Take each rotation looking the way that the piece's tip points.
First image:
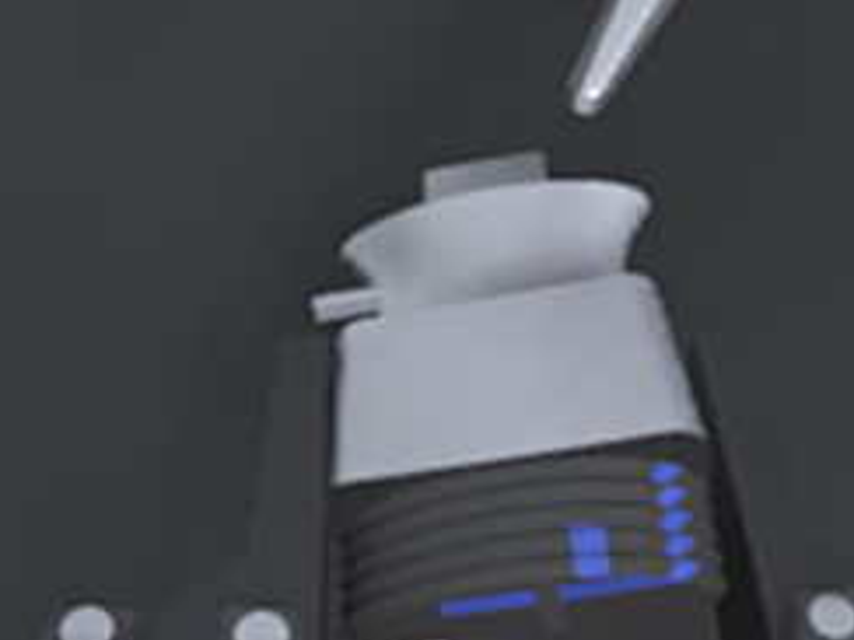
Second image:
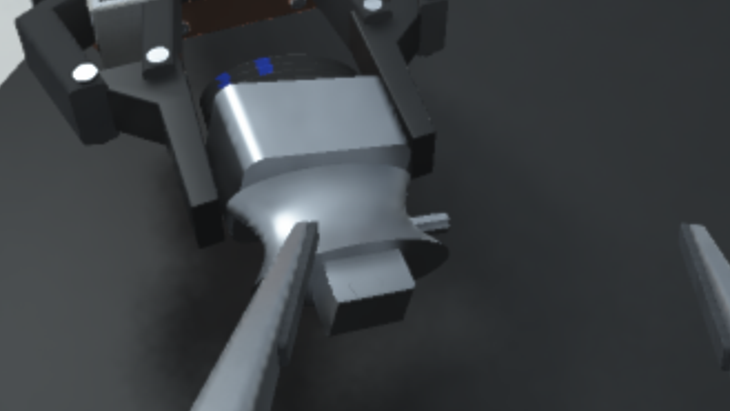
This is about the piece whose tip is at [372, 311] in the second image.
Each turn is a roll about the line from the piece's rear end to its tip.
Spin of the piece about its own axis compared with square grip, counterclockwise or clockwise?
Counterclockwise

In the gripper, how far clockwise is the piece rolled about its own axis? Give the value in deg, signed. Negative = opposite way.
-15

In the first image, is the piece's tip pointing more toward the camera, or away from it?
Away
